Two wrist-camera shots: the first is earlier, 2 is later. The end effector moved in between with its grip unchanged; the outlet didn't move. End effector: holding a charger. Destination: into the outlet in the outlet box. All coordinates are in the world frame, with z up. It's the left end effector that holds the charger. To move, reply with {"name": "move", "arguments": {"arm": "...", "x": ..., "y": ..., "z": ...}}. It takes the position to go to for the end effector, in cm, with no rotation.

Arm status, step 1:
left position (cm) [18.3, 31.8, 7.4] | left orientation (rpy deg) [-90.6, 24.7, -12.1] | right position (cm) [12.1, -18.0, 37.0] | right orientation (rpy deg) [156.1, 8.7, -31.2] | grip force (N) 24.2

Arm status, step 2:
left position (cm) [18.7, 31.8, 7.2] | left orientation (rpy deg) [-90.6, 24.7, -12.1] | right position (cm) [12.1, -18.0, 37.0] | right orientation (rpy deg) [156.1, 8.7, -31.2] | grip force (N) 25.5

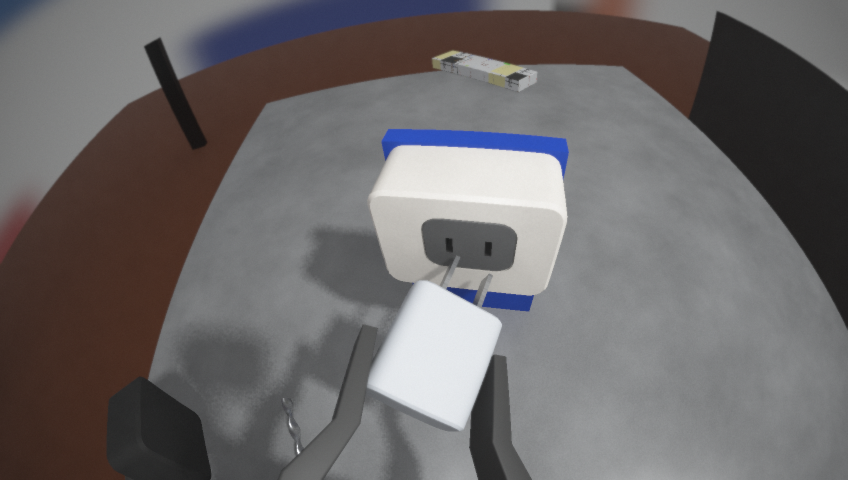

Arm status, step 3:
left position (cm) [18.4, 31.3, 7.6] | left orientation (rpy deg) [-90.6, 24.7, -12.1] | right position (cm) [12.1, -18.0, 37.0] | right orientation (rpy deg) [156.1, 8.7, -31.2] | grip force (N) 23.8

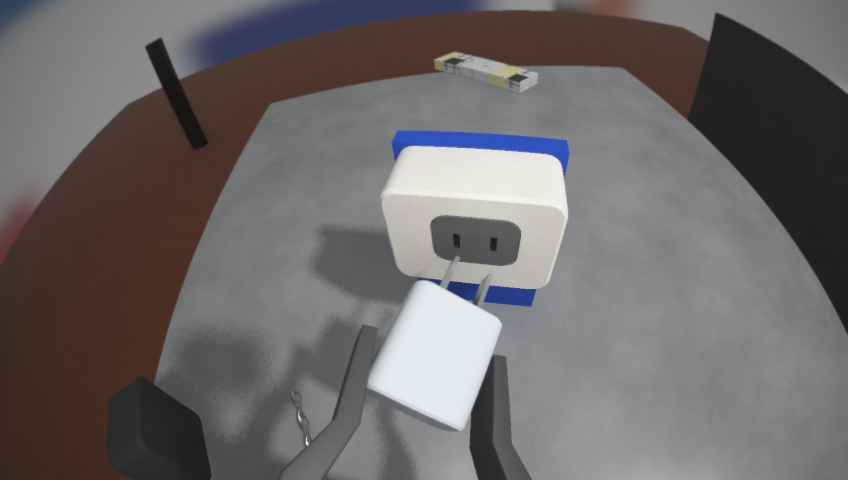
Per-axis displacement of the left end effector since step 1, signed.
[0.1, -0.5, 0.2]
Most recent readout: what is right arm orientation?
[156.1, 8.7, -31.2]
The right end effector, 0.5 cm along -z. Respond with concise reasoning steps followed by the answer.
Now at [12.1, -18.0, 37.0]
Move by [0.0, 0.0, -0.5]
x: 12.1 + 0.0 = 12.1
y: -18.0 + 0.0 = -18.0
z: 37.0 - 0.5 = 36.5
Answer: {"name": "move", "arguments": {"arm": "right", "x": 12.1, "y": -18.0, "z": 36.5}}
